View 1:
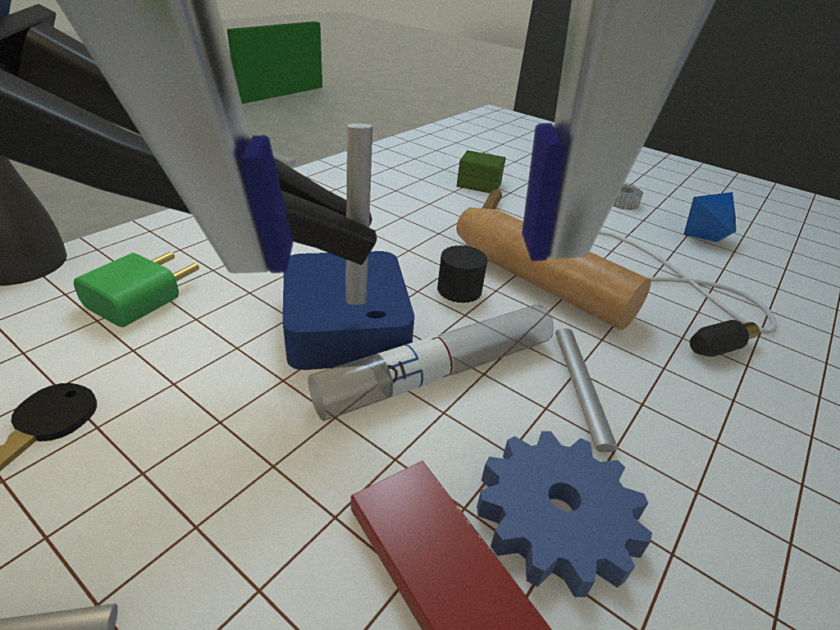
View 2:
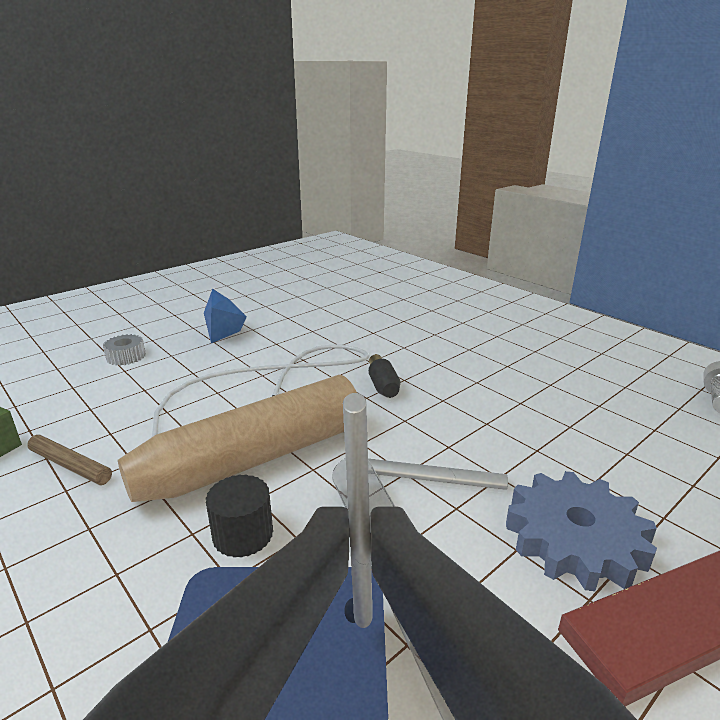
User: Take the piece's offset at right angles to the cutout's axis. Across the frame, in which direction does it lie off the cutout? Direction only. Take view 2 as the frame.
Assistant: right
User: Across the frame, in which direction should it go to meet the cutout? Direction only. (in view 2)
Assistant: left
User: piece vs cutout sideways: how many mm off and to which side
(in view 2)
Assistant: 3.0 mm, right
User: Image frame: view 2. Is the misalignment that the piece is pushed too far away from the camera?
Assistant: No
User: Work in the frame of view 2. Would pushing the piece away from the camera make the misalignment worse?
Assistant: No
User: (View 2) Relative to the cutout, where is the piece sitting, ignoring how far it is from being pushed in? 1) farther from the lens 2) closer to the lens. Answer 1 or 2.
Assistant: 2
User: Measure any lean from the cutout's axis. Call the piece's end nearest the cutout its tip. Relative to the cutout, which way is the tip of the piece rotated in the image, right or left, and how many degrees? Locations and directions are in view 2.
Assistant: Right, 1.8 degrees
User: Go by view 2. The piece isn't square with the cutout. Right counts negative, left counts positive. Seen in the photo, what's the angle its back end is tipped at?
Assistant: 1.8°
